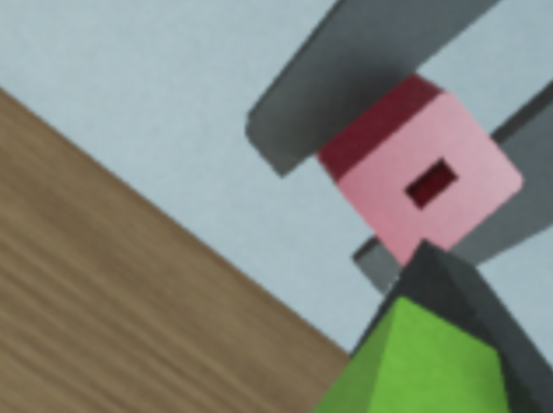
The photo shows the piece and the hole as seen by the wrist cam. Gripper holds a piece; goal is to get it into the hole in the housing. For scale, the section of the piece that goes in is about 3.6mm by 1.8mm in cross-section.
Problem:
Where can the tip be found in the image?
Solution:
(401, 290)

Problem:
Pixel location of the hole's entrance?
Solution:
(431, 183)

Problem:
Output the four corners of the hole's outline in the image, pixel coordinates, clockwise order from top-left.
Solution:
(401, 189), (441, 156), (459, 177), (420, 211)

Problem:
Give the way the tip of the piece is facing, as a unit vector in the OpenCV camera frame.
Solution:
[-0.18, -0.17, 0.97]

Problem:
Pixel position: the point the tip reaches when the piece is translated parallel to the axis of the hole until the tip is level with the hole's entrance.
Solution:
(369, 244)

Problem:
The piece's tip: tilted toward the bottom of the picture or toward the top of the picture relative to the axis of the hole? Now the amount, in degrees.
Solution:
Hard to tell from this view: somewhere between 25° up and 11° down. A closer look or another angle would help.

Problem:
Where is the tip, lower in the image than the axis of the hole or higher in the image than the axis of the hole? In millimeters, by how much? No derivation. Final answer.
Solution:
Lower, 4.7 mm

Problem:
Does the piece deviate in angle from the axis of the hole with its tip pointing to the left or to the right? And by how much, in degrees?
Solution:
Hard to tell from this view: somewhere between 7° left and 30° right. A closer look or another angle would help.

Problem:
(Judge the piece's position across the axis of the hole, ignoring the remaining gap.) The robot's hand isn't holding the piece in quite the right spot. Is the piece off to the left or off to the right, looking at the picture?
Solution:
It's off to the left.

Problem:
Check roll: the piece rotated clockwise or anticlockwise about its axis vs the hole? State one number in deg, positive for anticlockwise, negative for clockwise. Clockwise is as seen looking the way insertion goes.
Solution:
19

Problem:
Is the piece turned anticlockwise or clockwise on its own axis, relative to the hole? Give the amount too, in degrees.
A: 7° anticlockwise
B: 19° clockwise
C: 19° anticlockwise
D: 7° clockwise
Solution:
C
